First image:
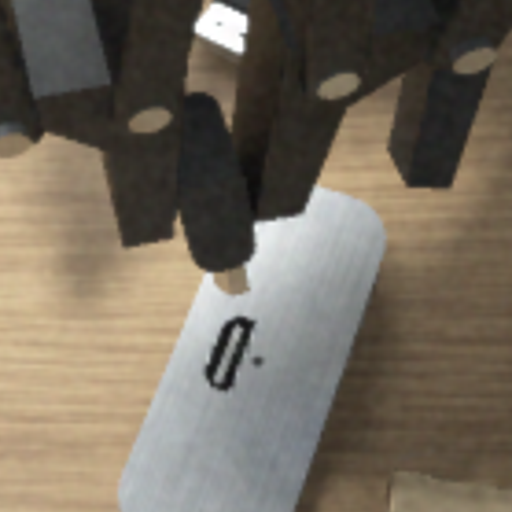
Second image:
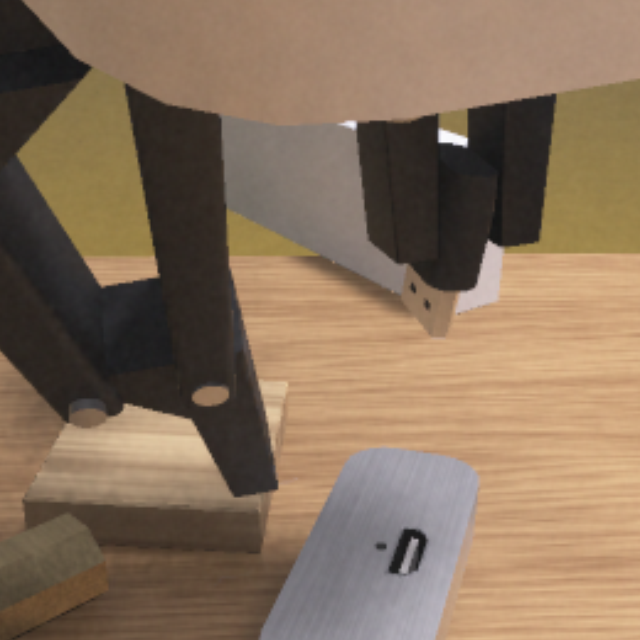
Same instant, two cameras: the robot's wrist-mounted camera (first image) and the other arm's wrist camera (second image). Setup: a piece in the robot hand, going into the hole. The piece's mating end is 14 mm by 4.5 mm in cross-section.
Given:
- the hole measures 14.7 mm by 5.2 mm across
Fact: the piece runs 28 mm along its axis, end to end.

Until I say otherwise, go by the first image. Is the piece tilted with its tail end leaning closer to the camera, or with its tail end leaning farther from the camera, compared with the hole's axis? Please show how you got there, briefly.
Leading end at (222, 256)
20 mm back along its center line: (205, 176)
If it were straight, that would be at (223, 182)
The difference has a component of 7.0 px farther from the camera
At about 6.53 px/mm, that's 7.0 / 6.53 = 1.1 mm
Its tail end leans asin(1.1 / 20) = 3° that way, so its leading end points closer to the camera
Answer: Farther
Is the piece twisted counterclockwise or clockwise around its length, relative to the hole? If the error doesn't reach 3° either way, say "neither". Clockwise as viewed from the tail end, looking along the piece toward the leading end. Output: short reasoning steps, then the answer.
Across its leading end, its midline runs from (207, 260) to (238, 251)
Matched to the hole, that would run from (208, 252) to (237, 259)
So it's rolled about 34° counterclockwise
Answer: Counterclockwise
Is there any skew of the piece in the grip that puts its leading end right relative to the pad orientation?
Yes
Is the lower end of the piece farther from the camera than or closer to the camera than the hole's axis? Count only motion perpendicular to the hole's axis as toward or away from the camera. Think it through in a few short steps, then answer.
The first image: leading end at (222, 256), hole at (228, 352)
The second image: leading end at (427, 318), hole at (409, 552)
Let g be the gap along the axis, d the offset away from the first image's camera, and s the offset to the right in the first image
s ≈ -1.0 mm
In the first image it looks 13.7 mm out along the axis: 0.41 g + 0.91 d + 0.01 s = 13.7
In the second image it looks 39.6 mm out along the axis: 0.81 g - 0.58 d - 0.1 s = 39.6
Solving: g = 45.0 mm, d = -5.2 mm
Answer: Closer
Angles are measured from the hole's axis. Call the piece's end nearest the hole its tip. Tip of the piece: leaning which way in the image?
Right
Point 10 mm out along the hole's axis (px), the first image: (228, 327)
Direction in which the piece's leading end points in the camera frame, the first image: [0.22, 0.55, 0.81]
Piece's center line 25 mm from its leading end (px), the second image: (457, 178)
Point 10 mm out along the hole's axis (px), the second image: (412, 507)
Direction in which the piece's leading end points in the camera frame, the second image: [-0.16, 0.84, 0.53]
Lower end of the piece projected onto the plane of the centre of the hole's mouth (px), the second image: (411, 535)
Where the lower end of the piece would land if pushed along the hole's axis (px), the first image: (222, 379)
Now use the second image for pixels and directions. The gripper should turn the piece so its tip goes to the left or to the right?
So the tip goes to the right.
